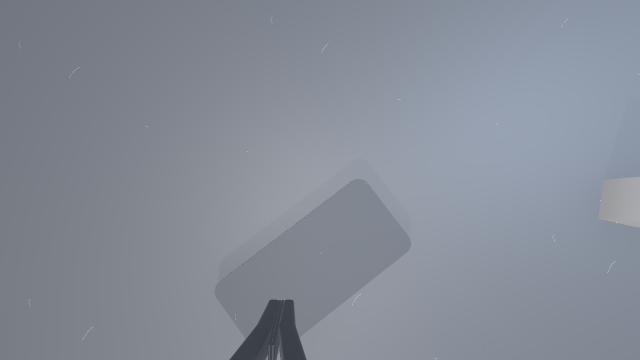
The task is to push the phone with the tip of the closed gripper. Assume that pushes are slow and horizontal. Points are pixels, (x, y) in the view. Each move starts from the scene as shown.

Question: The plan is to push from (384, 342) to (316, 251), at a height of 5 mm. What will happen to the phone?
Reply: It slides, and turns counterclockwise by about 20° (seen from above).

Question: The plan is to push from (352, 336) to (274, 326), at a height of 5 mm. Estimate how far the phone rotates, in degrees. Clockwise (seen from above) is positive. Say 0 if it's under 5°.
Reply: 15

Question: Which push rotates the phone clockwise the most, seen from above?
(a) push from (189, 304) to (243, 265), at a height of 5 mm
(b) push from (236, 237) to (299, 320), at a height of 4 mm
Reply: (a)
